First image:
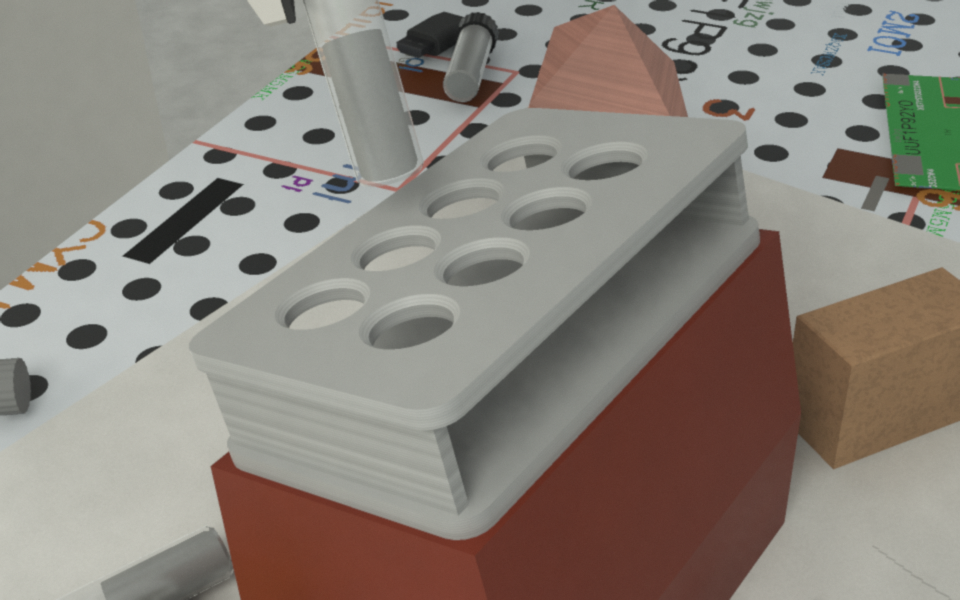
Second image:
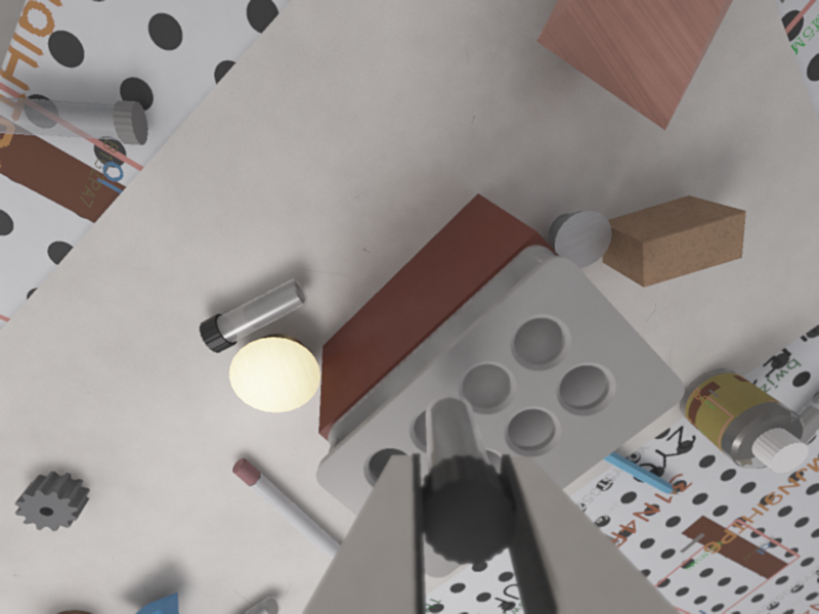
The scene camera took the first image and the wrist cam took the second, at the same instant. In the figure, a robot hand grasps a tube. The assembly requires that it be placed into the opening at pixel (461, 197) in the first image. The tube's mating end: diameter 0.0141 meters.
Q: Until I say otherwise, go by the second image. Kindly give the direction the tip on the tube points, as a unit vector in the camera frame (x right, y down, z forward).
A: [0.05, -0.15, 0.99]

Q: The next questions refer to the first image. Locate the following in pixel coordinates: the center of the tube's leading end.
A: x=391, y=175

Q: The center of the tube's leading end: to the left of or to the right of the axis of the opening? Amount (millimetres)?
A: Left, 12.8 mm

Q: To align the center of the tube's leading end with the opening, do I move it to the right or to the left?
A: Right

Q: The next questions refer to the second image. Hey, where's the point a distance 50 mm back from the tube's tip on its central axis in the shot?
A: x=467, y=517

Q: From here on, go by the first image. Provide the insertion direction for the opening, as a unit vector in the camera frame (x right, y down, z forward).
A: [0.22, 0.85, 0.47]

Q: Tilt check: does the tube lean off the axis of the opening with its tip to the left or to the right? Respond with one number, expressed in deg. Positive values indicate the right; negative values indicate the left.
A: 1

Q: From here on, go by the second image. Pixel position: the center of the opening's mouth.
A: x=487, y=388

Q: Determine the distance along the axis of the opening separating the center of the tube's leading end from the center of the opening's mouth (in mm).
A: 10.4 mm

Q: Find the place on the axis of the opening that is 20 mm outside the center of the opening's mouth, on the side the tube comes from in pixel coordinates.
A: x=499, y=421

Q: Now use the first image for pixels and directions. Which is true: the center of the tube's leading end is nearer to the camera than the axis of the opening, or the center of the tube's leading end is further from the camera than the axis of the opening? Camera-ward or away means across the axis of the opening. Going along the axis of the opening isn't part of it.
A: Nearer

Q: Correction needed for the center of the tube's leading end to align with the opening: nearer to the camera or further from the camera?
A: Further

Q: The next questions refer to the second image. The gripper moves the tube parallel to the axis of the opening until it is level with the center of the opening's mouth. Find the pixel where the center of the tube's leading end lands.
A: x=446, y=398

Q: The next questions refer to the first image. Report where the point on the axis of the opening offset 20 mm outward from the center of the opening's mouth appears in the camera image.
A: x=439, y=109

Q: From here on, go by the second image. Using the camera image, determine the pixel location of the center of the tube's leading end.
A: x=449, y=414

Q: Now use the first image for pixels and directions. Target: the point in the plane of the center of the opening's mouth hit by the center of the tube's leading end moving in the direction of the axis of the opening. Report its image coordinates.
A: x=404, y=220

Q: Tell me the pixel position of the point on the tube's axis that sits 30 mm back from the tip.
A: x=349, y=31

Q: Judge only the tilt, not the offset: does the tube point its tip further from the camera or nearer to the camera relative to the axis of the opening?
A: Nearer

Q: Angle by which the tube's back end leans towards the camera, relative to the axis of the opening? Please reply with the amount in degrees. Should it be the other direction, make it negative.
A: -7

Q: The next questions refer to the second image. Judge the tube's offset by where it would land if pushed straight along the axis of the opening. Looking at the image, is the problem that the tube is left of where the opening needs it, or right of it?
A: It's left of it.

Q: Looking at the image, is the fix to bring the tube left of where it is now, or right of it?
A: The fix is to bring it right.
